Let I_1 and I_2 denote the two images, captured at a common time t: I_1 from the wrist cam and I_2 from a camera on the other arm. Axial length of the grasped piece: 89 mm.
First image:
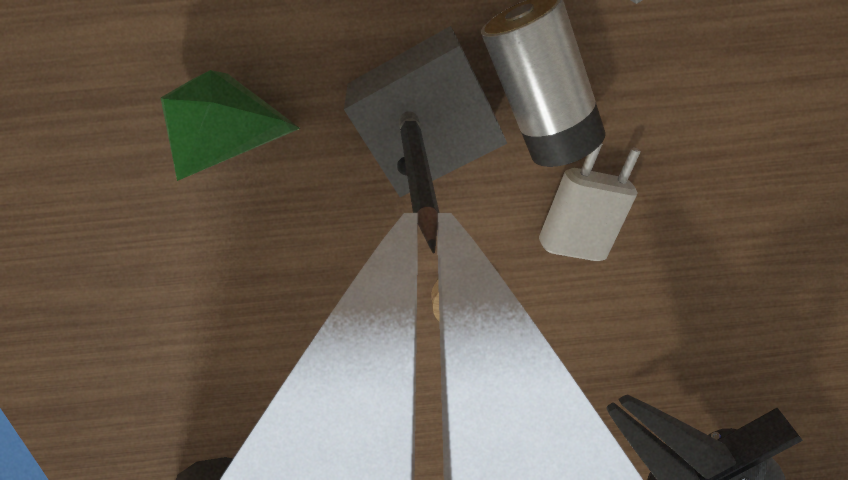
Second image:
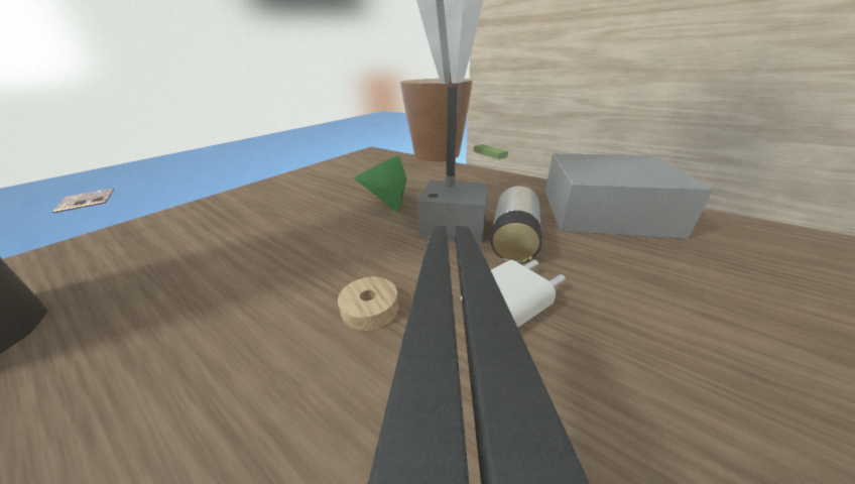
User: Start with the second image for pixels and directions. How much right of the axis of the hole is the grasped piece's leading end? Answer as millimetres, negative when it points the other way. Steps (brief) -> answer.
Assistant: Leading end at (450, 185), hole at (433, 195)
Gap along the axis ≈ 2.2 mm
Pushed straight in, it lands at (450, 187)
Its miss has a component of 17.0 px right
Scale that way ≈ 1.26 px/mm
Offset = 17.0 / 1.26 = 13.5 mm
Answer: 13.5
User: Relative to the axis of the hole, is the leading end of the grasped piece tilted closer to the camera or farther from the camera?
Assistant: Farther
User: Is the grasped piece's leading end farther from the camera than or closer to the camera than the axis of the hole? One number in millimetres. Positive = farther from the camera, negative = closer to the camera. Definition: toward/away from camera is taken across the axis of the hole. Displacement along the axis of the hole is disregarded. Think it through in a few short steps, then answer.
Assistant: The second image: leading end at (450, 185), hole at (433, 195)
The first image: leading end at (408, 119), hole at (407, 165)
Let g be the gap along the axis, d the offset away from the second image's camera, and s the offset to the right in the second image
s ≈ 13.5 mm
In the second image it looks 8.0 mm out along the axis: 0.92 g + 0.39 d - 0.01 s = 8.0
In the first image it looks -17.7 mm out along the axis: 0.43 g - 0.74 d - 0.52 s = -17.7
Solving: g = 2.2 mm, d = 15.7 mm
Answer: 15.7
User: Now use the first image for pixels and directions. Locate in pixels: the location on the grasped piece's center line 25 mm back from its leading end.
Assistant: (413, 147)
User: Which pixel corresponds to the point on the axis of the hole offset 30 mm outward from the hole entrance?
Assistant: (410, 200)
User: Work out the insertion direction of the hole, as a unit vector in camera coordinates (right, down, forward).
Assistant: [-0.06, -0.54, 0.84]
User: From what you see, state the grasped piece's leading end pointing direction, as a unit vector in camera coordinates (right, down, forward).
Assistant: [-0.10, -0.56, 0.82]
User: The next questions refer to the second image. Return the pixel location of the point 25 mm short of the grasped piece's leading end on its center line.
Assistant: (451, 154)
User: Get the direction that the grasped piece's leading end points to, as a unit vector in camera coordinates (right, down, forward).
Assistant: [0.02, 0.82, 0.57]
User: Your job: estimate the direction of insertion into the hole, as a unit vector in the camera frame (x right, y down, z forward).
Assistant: [0.03, 0.85, 0.53]
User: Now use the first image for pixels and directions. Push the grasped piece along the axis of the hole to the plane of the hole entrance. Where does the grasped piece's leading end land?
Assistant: (408, 117)
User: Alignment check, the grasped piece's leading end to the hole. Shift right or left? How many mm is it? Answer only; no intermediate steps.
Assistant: 2.2 mm left
